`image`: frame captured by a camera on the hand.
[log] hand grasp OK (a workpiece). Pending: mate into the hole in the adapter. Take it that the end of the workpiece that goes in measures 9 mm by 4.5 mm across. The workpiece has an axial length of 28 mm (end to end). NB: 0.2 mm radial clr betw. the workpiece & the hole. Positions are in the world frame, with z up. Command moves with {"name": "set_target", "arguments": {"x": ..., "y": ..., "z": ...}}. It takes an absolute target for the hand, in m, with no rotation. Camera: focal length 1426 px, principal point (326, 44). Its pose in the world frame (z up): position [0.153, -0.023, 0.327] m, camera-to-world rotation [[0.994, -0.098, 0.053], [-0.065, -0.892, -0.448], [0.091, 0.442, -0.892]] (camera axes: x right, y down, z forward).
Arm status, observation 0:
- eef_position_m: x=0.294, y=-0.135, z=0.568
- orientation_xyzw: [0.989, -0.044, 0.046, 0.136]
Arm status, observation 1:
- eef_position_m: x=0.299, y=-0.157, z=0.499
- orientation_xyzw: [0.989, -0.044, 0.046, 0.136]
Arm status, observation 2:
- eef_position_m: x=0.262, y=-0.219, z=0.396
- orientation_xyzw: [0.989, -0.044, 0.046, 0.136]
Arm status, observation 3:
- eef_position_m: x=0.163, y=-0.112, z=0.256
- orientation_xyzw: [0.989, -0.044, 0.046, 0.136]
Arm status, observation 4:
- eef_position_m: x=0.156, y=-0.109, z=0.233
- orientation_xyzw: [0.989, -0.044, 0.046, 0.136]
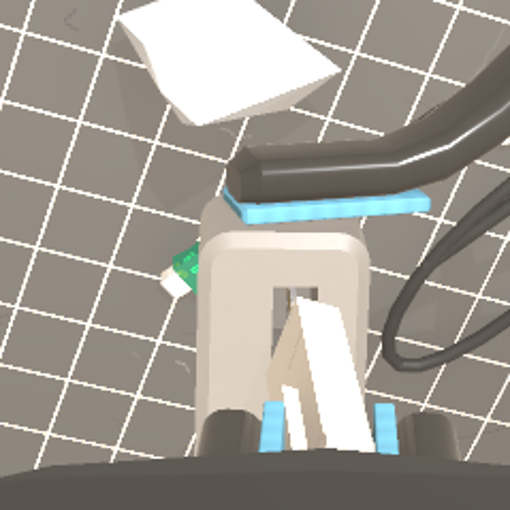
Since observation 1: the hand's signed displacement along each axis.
x=-0.143, y=0.048, z=-0.266
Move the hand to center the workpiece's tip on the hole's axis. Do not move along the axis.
{"name": "set_target", "arguments": {"x": 0.156, "y": -0.113, "z": 0.234}}
